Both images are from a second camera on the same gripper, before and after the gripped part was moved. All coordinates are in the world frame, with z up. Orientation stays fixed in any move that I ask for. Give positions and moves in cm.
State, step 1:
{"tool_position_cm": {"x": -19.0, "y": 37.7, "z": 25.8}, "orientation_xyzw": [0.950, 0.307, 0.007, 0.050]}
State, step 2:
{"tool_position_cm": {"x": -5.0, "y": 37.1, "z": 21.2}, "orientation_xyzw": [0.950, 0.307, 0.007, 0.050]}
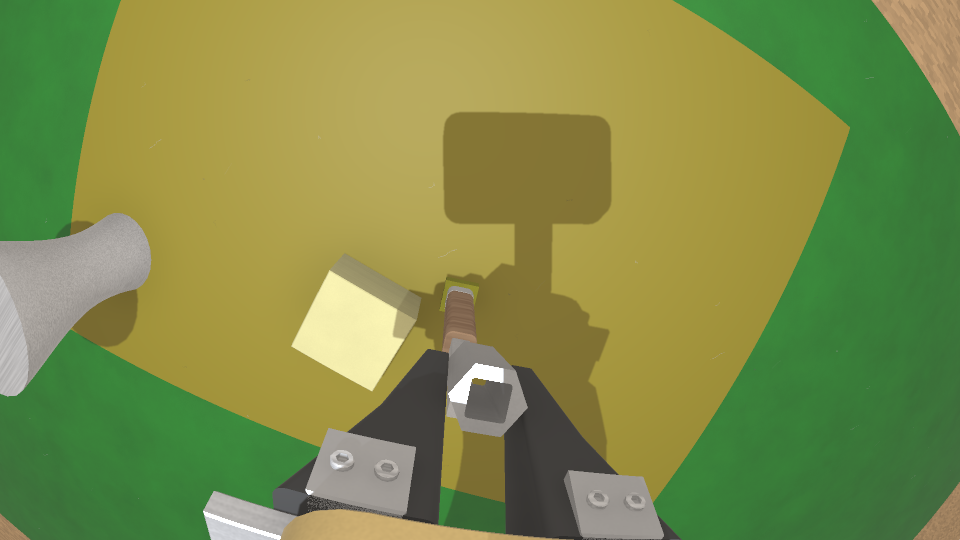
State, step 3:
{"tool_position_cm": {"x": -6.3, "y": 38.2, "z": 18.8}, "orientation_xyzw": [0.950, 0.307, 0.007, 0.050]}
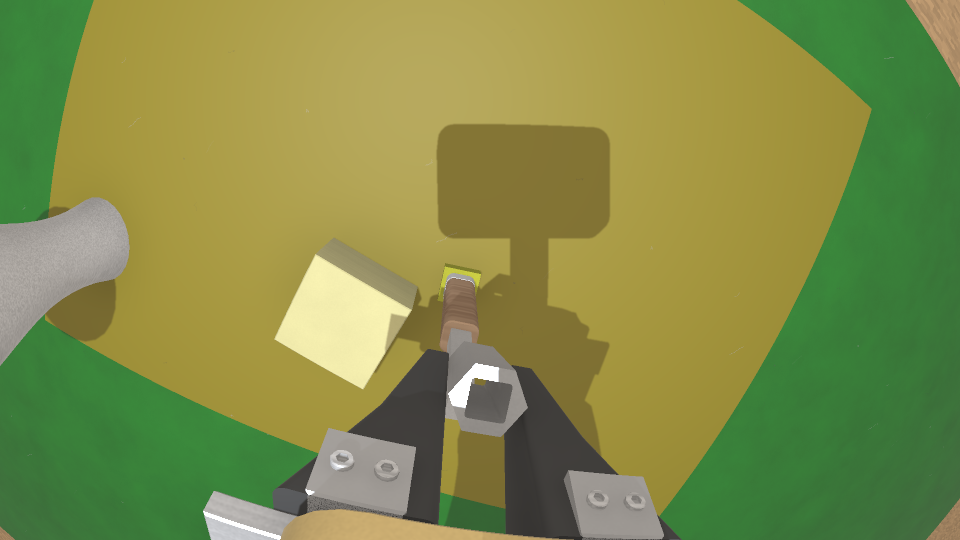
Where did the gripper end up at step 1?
{"x": -19.0, "y": 37.7, "z": 25.8}
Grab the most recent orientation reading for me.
[0.950, 0.307, 0.007, 0.050]
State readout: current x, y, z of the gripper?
{"x": -6.3, "y": 38.2, "z": 18.8}
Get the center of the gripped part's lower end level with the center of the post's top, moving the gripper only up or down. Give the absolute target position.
{"x": -6.3, "y": 38.2, "z": 18.5}
